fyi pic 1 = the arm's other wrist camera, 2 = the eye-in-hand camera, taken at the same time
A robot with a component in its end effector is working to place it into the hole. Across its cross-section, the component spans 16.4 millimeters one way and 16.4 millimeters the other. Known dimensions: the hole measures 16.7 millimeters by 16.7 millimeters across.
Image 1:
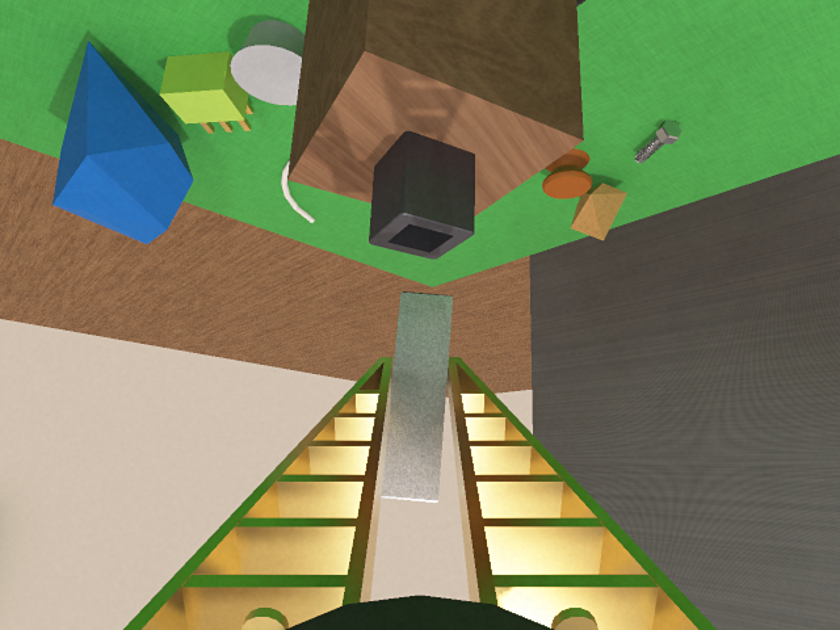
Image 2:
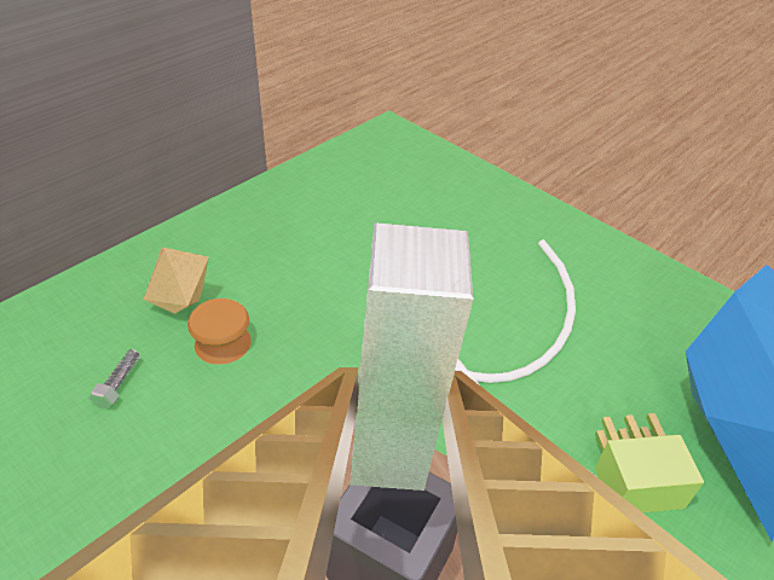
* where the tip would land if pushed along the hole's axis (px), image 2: (384, 501)
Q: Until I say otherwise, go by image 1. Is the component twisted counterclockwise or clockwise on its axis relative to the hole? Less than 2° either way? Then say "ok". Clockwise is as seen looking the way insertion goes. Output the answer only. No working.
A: counterclockwise
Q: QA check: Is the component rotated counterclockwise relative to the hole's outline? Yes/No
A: Yes
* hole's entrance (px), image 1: (420, 239)
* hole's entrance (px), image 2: (396, 508)
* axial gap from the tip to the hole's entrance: 21.3 mm
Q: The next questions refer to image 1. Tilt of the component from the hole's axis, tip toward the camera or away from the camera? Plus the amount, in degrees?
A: away, 1°
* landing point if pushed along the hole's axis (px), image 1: (429, 241)
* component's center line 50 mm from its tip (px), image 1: (413, 457)
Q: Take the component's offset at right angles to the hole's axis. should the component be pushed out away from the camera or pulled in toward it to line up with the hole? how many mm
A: pulled in toward the camera, 1.7 mm
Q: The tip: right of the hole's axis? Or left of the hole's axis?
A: right
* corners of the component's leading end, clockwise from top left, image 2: (356, 425), (421, 430), (421, 489), (352, 484)
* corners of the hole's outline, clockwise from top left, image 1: (387, 242), (409, 223), (454, 236), (429, 252)
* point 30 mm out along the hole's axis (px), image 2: (403, 442)
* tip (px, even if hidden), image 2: (388, 456)
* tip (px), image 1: (426, 301)
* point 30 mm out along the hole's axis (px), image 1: (416, 324)
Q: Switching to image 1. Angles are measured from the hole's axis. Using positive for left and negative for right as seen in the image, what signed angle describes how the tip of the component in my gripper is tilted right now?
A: -3°
